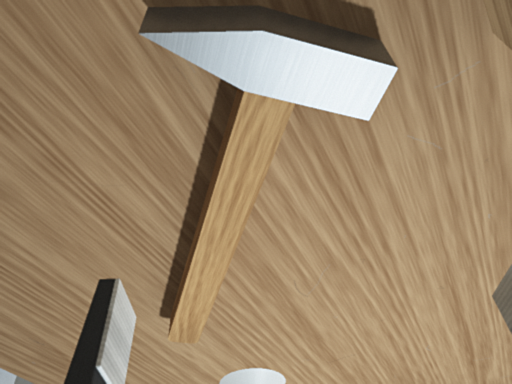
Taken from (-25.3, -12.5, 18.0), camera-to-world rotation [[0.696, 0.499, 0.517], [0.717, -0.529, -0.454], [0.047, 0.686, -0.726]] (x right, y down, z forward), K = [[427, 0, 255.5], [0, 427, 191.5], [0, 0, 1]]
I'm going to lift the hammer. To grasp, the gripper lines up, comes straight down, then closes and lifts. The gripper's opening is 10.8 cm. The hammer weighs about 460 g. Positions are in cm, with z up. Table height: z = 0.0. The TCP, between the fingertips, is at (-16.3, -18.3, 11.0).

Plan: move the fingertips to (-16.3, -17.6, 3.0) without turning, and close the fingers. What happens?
The fingers miss it, and close on air.

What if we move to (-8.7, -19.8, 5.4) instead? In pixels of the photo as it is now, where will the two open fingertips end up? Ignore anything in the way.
(262, 269) and (481, 256)

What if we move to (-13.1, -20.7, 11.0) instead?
(165, 361) and (470, 343)

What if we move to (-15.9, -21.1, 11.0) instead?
(90, 340) and (423, 320)
